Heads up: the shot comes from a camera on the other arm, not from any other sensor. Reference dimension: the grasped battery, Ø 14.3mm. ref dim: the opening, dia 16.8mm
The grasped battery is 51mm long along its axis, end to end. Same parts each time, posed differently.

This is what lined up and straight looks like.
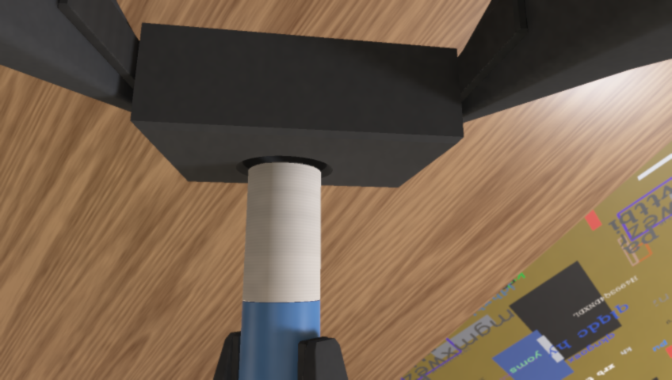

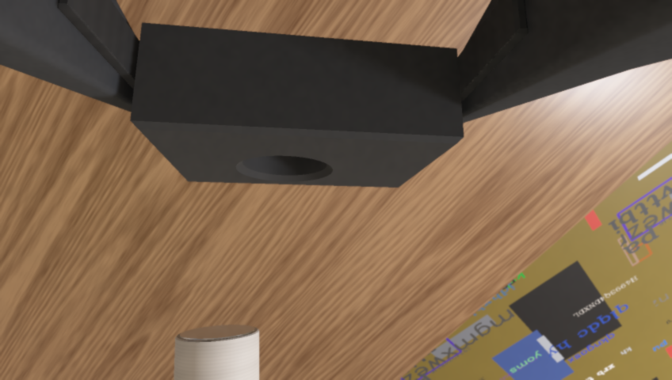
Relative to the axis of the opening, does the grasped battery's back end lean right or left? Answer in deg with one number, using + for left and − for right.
-2.3
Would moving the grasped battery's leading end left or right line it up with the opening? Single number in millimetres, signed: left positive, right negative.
-11.1
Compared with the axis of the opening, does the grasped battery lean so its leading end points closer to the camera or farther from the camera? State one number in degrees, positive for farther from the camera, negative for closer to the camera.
-2.6
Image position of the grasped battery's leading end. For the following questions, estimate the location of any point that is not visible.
(218, 331)
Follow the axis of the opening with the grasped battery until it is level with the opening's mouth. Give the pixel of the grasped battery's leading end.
(227, 168)
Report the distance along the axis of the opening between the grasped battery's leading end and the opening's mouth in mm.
30.3 mm

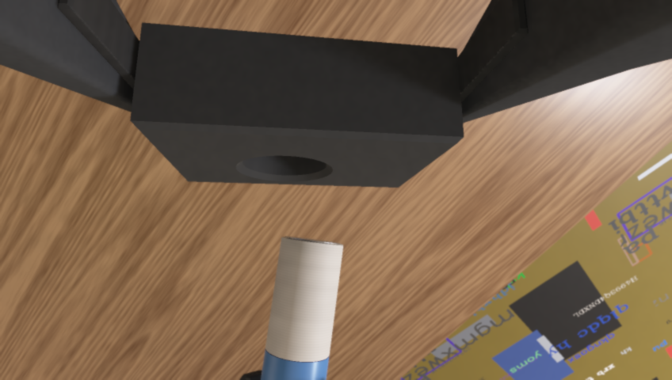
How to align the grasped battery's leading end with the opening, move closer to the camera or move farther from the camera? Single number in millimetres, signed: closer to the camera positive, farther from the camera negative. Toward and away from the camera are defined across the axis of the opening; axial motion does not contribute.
14.4
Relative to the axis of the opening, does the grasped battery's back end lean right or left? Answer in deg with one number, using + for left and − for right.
7.1
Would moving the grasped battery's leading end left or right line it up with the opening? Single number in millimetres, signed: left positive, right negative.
6.1
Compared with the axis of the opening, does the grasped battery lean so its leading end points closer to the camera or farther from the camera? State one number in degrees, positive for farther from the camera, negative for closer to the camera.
-6.9
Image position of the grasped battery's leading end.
(312, 239)
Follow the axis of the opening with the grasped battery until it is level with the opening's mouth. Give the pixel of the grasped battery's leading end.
(313, 187)
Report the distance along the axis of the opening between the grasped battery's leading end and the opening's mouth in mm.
12.5 mm

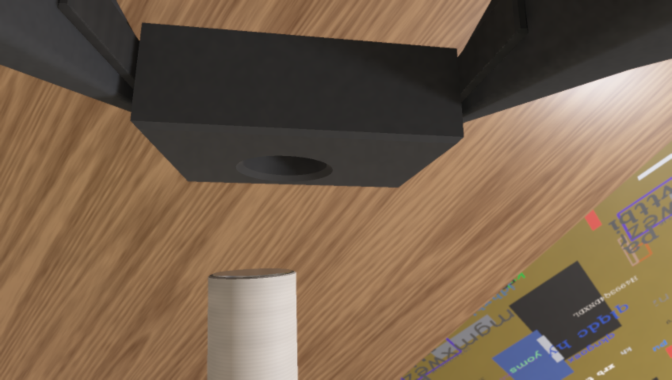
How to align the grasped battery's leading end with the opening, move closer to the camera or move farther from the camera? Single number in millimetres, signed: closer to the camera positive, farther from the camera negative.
-7.5
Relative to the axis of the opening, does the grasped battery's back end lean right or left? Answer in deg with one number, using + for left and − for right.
-2.4
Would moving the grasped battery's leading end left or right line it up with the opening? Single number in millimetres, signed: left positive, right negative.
-5.2
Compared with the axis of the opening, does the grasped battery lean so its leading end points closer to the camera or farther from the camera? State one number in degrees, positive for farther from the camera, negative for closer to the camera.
-5.8
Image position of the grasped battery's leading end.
(252, 271)
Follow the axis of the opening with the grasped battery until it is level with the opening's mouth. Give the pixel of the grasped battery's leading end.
(257, 157)
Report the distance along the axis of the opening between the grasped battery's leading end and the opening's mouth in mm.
20.0 mm

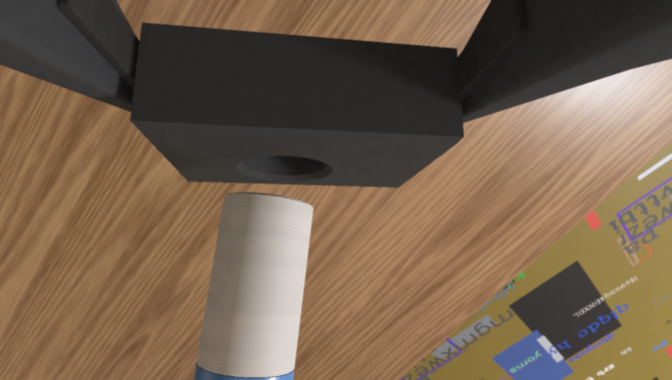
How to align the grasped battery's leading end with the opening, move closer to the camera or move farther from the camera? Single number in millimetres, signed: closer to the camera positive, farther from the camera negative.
-12.8
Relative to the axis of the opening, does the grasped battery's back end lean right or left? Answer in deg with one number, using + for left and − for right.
6.1
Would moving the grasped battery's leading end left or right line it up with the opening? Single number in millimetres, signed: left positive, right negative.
-2.5
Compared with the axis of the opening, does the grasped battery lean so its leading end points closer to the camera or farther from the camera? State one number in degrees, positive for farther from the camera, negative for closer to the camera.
-1.6
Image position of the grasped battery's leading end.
(269, 200)
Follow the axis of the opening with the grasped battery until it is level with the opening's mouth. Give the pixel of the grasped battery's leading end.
(271, 149)
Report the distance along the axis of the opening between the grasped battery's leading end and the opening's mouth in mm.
8.8 mm

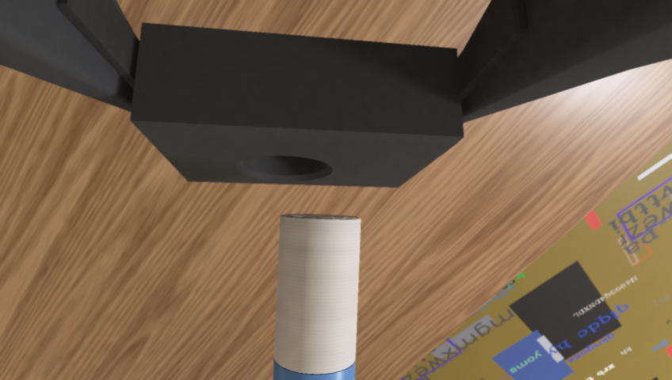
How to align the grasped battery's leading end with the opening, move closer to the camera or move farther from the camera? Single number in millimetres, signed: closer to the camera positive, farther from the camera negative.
-7.0
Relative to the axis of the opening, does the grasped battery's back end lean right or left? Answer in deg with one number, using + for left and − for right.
1.7
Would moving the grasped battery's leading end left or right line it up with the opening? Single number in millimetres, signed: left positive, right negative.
6.8
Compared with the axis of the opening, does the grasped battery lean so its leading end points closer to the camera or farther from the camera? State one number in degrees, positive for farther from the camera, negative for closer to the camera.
-10.9
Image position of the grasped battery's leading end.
(320, 215)
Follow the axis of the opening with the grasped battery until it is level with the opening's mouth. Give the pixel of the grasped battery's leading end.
(321, 160)
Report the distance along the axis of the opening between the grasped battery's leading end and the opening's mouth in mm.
10.1 mm

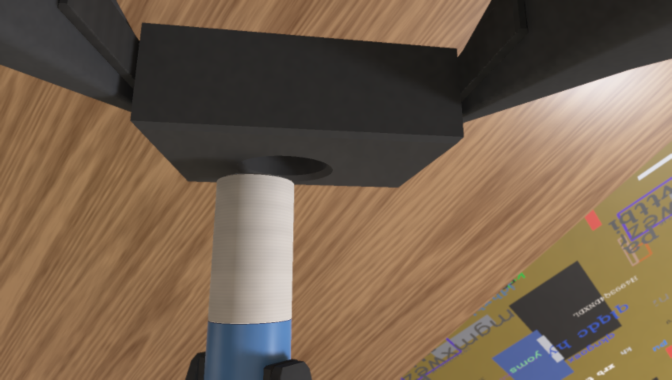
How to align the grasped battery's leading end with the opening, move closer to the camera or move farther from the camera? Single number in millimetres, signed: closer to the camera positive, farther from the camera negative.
-2.4
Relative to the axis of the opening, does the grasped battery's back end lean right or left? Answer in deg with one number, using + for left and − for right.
0.0
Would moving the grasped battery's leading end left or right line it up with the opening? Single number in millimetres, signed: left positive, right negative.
-5.4
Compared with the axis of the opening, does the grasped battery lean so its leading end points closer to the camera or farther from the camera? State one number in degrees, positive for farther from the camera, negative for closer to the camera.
0.0
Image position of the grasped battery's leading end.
(256, 181)
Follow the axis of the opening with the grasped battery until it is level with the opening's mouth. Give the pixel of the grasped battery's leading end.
(257, 165)
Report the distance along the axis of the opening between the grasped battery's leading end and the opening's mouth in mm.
3.2 mm

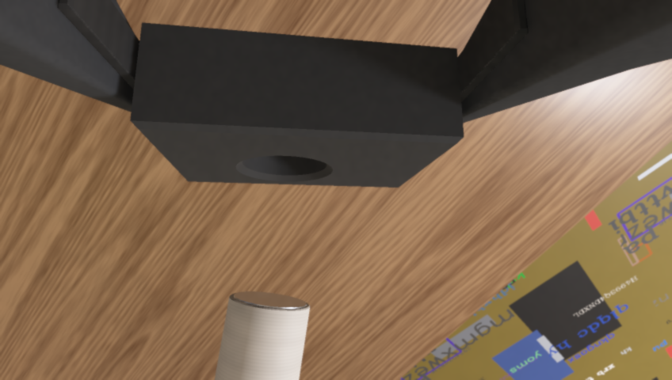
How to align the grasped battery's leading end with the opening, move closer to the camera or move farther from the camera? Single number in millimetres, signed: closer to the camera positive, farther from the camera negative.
-3.0
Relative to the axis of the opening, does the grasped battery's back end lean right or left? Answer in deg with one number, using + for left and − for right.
7.8
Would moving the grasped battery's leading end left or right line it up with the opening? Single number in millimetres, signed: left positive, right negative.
-2.0
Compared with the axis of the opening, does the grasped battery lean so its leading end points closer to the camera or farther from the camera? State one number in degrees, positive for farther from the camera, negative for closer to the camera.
-7.1
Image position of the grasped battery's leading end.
(270, 298)
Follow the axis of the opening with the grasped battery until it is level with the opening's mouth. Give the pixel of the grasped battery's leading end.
(274, 165)
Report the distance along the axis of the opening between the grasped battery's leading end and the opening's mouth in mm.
24.6 mm
